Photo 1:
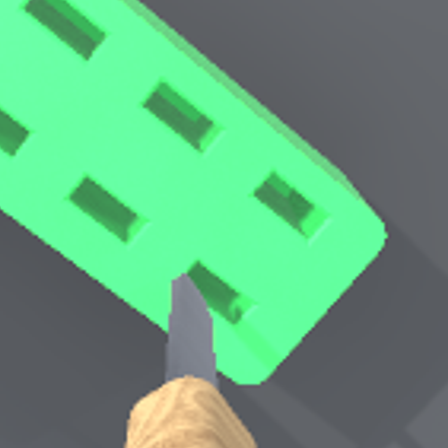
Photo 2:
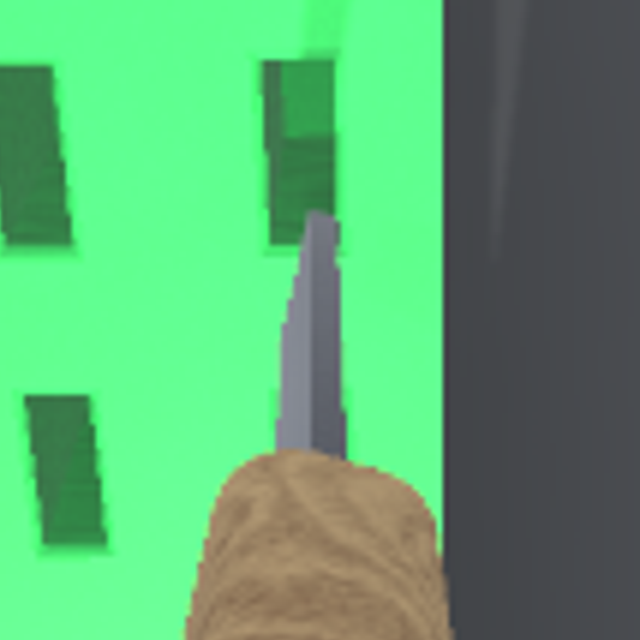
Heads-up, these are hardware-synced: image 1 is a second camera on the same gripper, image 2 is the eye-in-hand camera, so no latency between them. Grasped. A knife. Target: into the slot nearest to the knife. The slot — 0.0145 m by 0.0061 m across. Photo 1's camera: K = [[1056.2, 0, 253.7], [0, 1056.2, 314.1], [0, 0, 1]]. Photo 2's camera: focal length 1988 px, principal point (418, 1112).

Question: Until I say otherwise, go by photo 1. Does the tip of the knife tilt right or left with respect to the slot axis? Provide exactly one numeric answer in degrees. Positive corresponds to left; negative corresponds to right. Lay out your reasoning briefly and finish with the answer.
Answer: Tip at (192, 286)
50 mm back along its center line: (192, 391)
If it were straight, that would be at (203, 389)
The difference has a component of 10.8 px left
At about 6.7 px/mm, that's 10.8 / 6.7 = 1.6 mm
Its back end leans asin(1.6 / 50) = 2° that way, so its tip points right
Final answer: -2
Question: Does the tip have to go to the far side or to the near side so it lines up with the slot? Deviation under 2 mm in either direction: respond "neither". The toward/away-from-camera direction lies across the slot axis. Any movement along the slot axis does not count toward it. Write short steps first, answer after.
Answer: Photo 1: tip at (192, 286), slot at (216, 295)
Photo 2: tip at (307, 248), slot at (300, 157)
Let g be the gap along the axis, d the offset away from photo 1's camera, and s the offset to the right in photo 1
s ≈ -4.4 mm
In photo 1 it looks -2.6 mm out along the axis: 0.32 g + 0.95 d + 0.03 s = -2.6
In photo 2 it looks 6.8 mm out along the axis: 0.24 g - 0.81 d - 0.54 s = 6.8
Solving: g = 4.5 mm, d = -4.1 mm
Final answer: far side
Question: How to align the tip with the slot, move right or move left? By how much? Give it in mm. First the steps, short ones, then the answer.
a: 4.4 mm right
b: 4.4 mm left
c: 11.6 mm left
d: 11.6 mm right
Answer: Tip at (192, 286), slot at (216, 295)
Gap along the axis ≈ 4.7 mm
Pushed straight in, it lands at (191, 278)
Its miss has a component of 22.3 px left
Scale that way ≈ 5.03 px/mm
Offset = 22.3 / 5.03 = 4.4 mm
Final answer: a
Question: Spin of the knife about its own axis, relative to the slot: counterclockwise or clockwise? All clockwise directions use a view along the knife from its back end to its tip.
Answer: clockwise
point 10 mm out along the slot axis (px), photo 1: (219, 311)
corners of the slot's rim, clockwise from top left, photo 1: (197, 262), (253, 305), (234, 327), (178, 285)
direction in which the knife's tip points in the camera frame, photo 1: [-0.06, -0.34, 0.94]
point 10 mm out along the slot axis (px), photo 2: (297, 189)
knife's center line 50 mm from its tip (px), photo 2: (308, 490)
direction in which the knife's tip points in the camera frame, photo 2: [-0.04, -0.65, 0.76]
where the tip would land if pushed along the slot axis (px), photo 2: (308, 232)
